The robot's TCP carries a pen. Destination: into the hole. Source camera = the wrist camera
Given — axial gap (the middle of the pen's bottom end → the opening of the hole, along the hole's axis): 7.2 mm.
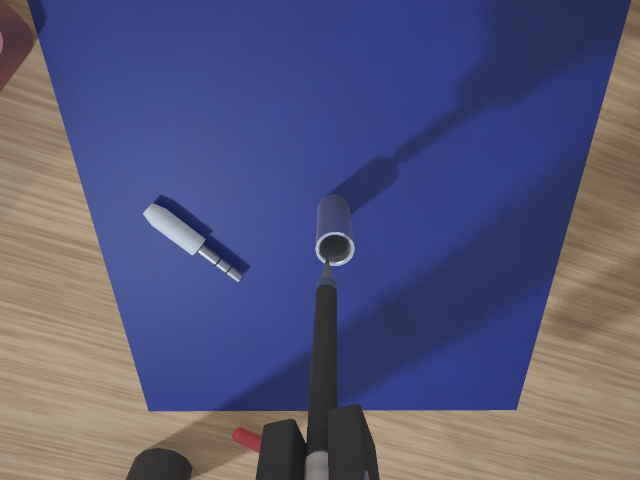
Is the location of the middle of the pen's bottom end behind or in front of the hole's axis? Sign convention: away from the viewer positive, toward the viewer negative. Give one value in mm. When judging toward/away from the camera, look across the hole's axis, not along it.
1.0

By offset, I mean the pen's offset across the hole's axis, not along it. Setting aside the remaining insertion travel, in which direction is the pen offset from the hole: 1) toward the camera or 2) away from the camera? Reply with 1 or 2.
2

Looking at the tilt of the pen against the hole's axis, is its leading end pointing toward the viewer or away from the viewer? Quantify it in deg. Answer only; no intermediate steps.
3° toward

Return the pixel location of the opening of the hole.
[335, 249]

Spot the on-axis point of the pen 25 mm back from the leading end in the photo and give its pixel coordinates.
[326, 295]

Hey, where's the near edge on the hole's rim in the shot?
[334, 235]

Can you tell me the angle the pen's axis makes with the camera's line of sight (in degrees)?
33

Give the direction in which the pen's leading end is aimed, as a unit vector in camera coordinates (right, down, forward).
[0.03, -0.50, 0.87]

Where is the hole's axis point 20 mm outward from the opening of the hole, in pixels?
[336, 273]

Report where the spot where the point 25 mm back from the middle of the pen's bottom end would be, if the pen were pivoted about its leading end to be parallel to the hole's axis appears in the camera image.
[327, 292]

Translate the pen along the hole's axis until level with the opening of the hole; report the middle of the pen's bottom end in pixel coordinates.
[327, 251]
